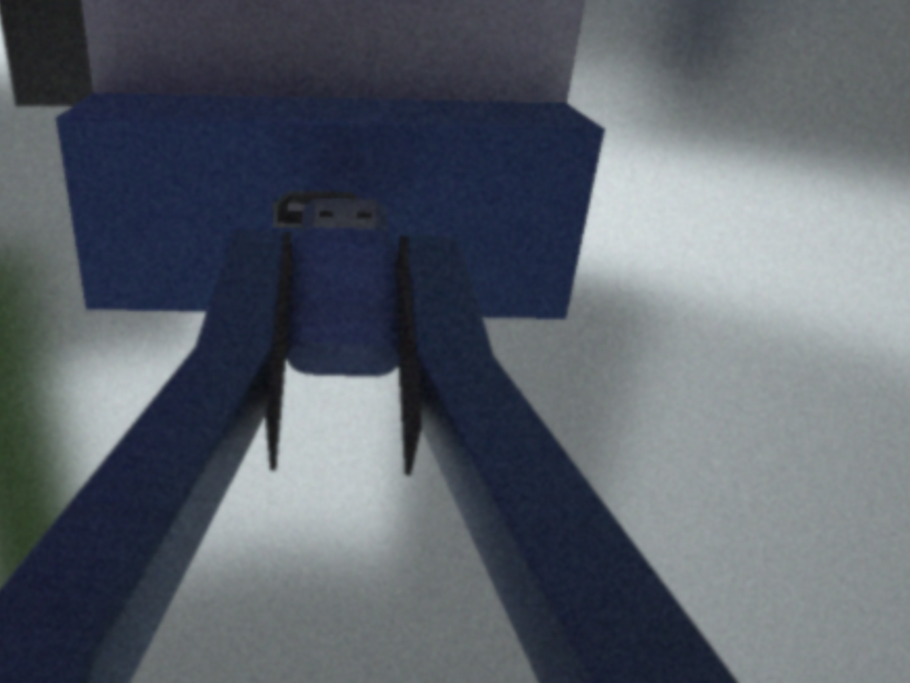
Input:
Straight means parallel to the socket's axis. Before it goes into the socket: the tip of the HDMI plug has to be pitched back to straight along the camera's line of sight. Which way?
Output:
Away from the lens
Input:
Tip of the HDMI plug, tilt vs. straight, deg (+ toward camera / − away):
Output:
19°
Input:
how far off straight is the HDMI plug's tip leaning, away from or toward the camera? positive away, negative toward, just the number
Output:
-19°
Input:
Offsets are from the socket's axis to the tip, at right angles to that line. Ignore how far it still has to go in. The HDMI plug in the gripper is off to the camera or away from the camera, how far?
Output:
To the camera, 1.4 mm.
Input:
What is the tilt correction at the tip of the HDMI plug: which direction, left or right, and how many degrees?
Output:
Left, 2°
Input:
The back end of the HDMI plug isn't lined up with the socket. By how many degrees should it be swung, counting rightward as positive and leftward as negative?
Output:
+2°
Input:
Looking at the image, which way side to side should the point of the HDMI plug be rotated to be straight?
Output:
Left
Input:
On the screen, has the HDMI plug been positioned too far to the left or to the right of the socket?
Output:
It has been positioned too far to the right.
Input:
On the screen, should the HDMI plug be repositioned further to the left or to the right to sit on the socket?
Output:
It should be repositioned further to the left.
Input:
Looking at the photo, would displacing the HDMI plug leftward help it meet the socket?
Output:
Yes
